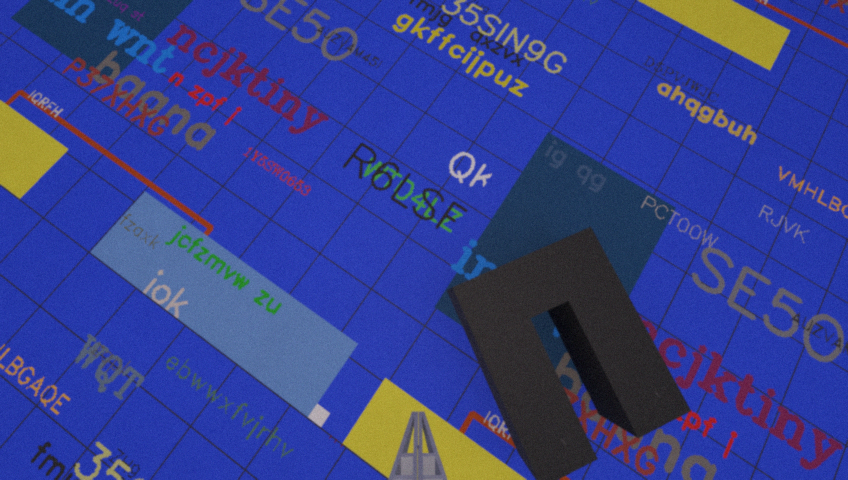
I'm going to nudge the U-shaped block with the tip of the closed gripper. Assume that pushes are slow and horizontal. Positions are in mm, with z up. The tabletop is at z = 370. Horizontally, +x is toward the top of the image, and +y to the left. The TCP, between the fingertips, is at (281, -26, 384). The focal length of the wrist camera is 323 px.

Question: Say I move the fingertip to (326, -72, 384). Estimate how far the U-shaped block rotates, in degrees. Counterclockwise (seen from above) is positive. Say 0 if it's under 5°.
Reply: -17
